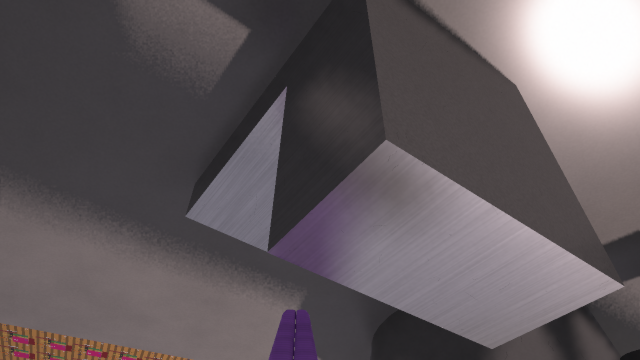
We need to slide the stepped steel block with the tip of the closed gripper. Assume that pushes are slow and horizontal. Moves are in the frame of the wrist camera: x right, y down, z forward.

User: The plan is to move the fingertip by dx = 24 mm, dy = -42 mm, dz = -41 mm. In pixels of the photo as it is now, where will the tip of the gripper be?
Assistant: (423, 140)

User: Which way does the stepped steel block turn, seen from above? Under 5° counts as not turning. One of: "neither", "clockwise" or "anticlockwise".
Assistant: clockwise
